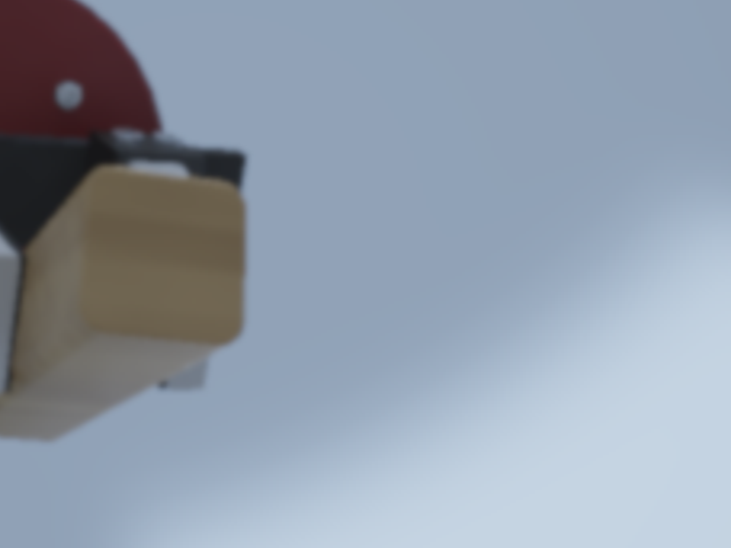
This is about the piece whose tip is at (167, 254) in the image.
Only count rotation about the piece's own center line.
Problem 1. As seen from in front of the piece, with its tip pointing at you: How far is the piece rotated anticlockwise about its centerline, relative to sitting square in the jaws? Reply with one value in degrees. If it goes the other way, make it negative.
-7

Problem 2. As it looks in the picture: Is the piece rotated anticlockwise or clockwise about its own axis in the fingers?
Clockwise

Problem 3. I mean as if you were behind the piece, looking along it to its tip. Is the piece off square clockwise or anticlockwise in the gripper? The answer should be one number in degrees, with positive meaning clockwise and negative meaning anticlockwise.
-7

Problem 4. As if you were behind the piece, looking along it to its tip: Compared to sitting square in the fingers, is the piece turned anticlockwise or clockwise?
Anticlockwise
